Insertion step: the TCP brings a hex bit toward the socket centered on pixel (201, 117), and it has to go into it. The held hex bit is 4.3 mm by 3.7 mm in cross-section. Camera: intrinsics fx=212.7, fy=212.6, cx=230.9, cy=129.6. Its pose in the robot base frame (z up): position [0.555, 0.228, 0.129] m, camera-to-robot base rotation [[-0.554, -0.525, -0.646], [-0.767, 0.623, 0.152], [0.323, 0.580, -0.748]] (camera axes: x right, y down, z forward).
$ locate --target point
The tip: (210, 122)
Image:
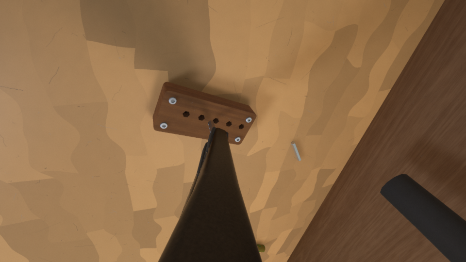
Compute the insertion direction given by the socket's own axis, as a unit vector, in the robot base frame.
[0.00, 0.00, -1.00]
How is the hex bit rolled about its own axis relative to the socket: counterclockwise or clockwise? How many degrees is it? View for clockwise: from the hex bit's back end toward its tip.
Can't tell exactly from this view: probably between 38 deg clockwise and 6 deg counterclockwise. A closer look or another angle would help.
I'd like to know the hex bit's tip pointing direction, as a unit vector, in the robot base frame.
[-0.17, -0.01, -0.99]
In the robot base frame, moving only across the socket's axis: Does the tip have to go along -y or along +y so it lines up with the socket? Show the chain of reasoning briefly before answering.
Move right ≈ -4.1 mm, along [-0.36, -0.93, 0.00]
Move farther from the camera ≈ -3.8 mm, along [-0.93, 0.36, 0.00]
y: -4.1 × -0.93 + -3.8 × 0.36 = 2.4 mm
So: +y
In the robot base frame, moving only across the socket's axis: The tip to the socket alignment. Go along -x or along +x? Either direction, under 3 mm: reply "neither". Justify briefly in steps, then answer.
Move right ≈ -4.1 mm, along [-0.36, -0.93, 0.00]
Move farther from the camera ≈ -3.8 mm, along [-0.93, 0.36, 0.00]
x: -4.1 × -0.36 + -3.8 × -0.93 = 5.0 mm
So: +x
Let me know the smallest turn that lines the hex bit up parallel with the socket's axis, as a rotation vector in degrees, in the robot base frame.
[1, -10, 0]
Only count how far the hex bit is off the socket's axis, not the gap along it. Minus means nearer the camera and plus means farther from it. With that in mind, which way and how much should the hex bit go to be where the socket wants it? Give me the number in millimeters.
-3.8 mm
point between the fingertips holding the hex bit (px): (215, 141)
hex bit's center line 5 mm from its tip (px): (211, 126)
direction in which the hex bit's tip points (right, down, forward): [-0.21, -0.49, 0.85]
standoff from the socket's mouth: 4.0 mm
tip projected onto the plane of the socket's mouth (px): (209, 119)
